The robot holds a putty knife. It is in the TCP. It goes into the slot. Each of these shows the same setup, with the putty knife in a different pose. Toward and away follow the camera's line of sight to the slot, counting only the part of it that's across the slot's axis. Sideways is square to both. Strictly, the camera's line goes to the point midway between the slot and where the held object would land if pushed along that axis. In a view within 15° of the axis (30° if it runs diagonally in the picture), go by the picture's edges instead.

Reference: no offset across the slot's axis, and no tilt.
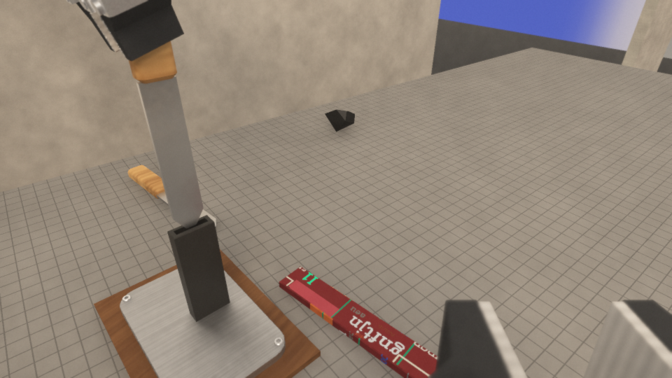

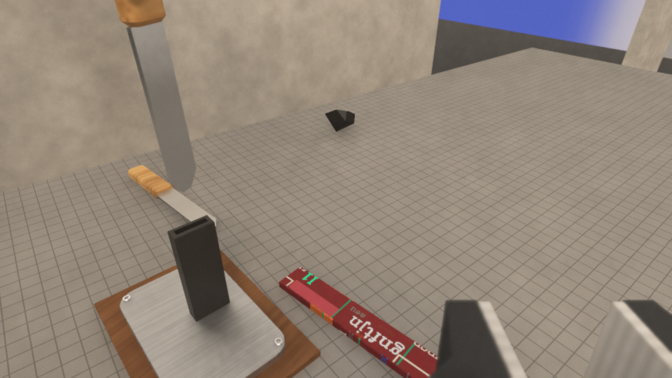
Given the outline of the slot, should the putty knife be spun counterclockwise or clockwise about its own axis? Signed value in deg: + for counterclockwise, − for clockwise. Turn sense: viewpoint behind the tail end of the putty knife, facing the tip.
-23
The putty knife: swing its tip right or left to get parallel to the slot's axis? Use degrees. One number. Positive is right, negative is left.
-1
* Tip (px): [186, 189]

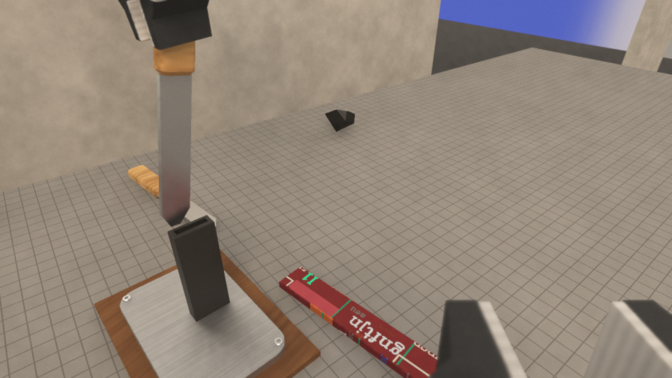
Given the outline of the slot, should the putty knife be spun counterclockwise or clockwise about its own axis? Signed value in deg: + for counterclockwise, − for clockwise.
-11
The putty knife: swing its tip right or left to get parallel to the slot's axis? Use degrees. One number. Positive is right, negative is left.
11
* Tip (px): [175, 224]

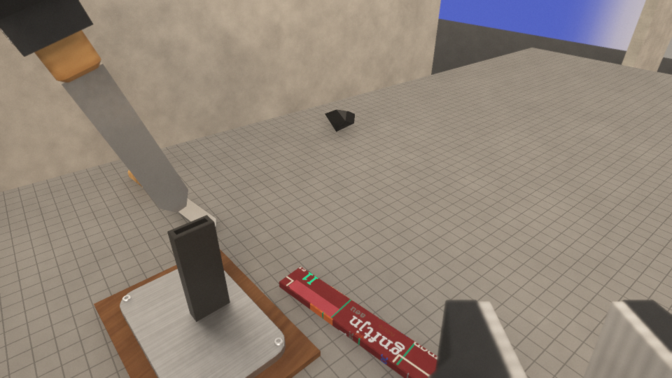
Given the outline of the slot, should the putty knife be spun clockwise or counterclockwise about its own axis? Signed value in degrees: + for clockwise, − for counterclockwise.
-2
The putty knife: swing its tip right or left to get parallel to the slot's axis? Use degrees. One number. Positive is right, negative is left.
-17
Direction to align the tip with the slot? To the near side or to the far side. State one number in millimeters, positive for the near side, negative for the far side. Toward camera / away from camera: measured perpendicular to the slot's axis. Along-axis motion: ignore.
-0.8
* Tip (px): [181, 208]

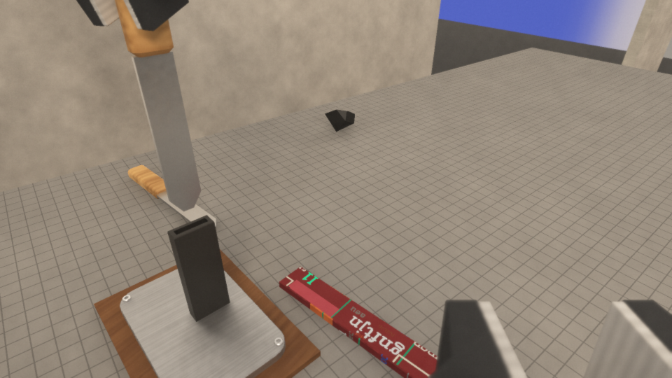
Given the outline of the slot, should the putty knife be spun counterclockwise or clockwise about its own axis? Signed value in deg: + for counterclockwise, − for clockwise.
0
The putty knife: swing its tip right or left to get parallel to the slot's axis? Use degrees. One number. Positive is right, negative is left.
0
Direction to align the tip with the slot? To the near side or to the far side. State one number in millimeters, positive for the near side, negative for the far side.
0.2
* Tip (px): [188, 209]

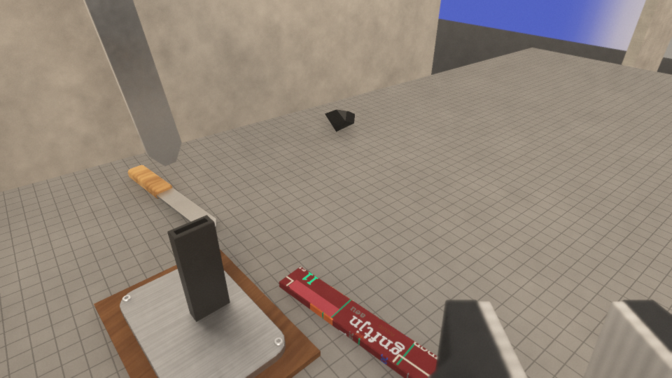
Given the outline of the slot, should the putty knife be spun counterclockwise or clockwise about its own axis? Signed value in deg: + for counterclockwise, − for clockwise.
0
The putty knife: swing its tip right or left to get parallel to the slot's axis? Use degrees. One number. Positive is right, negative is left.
-6
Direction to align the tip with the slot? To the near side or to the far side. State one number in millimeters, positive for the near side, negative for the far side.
-0.6
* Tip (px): [170, 163]

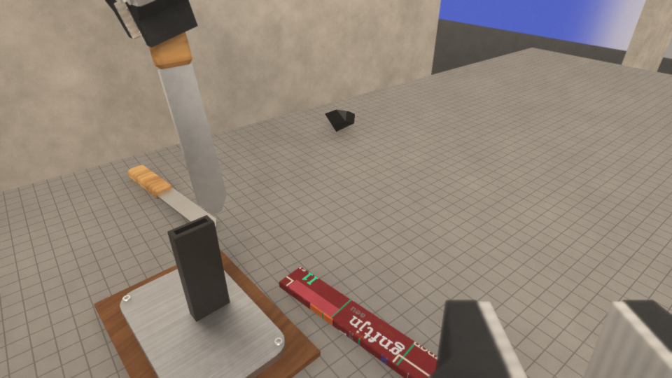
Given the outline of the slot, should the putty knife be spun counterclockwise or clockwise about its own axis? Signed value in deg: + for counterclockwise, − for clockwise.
0
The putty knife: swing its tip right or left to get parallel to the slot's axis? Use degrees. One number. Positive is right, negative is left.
-4
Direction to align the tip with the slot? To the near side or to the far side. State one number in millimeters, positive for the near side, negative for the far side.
5.5
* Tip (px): [216, 212]

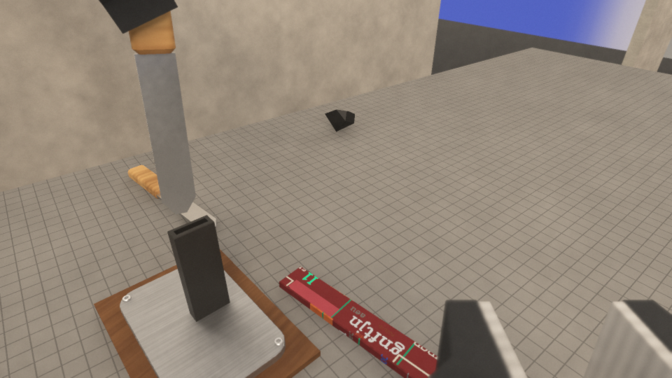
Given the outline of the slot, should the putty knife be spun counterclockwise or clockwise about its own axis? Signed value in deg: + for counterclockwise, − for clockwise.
15
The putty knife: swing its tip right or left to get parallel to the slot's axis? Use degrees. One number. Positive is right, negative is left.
4
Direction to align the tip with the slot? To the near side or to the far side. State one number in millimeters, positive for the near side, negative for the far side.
-0.9
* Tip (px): [181, 212]
